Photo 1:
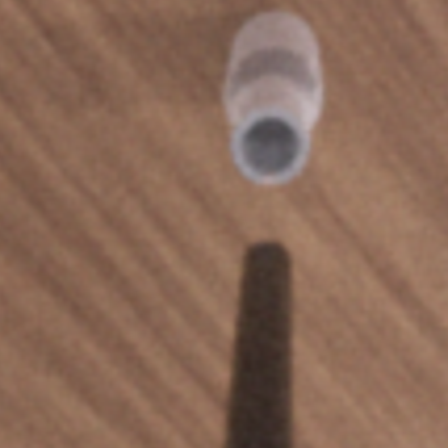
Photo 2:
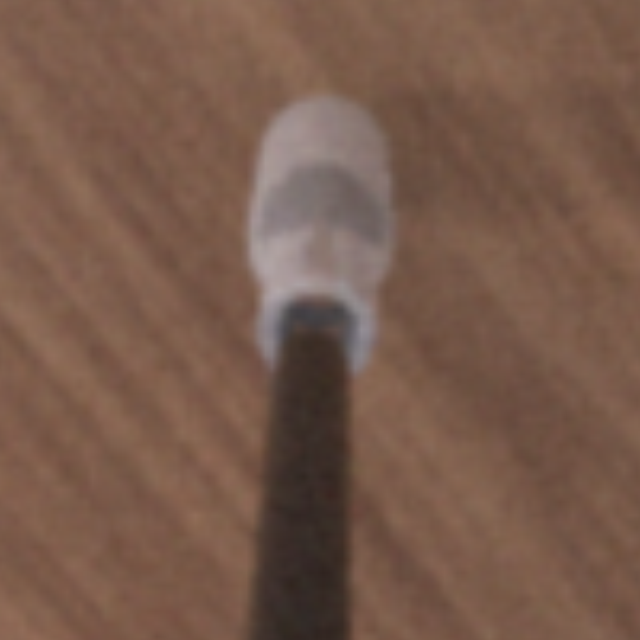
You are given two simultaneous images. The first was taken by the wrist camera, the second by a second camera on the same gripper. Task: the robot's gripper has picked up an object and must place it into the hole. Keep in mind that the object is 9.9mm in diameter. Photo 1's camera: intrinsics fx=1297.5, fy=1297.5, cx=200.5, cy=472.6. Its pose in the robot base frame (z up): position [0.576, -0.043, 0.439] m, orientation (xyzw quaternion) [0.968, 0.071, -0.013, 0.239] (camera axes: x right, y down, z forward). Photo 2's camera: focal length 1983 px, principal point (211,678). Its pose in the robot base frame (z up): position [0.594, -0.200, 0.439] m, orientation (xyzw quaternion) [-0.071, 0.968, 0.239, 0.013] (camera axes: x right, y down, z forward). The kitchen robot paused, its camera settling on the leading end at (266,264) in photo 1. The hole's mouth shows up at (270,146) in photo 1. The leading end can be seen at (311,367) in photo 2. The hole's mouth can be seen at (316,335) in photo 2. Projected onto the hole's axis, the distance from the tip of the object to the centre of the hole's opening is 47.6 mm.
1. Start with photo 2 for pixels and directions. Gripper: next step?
Shift the object 11.0 mm away from the camera. Then slide it straight in.
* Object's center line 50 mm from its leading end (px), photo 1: (262,367)
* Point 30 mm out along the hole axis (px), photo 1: (268,182)
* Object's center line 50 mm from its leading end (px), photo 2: (304,524)
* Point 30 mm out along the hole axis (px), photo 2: (313,404)
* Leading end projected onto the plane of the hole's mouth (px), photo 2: (316,262)
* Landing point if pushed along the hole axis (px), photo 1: (270,196)
